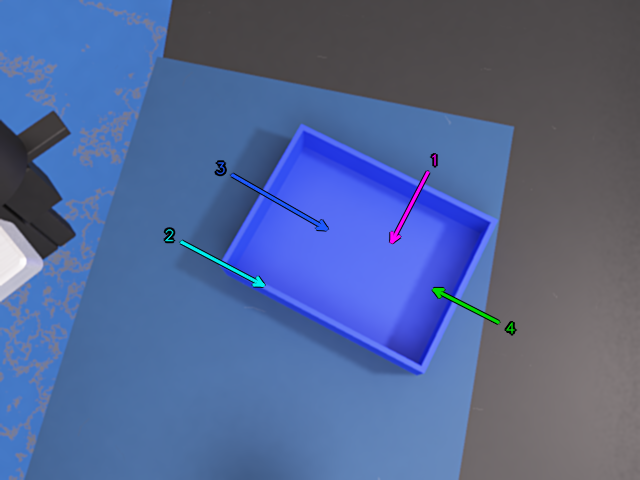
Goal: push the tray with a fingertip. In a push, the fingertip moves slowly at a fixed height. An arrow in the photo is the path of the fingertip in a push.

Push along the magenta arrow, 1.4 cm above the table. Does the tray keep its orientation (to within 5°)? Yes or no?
No
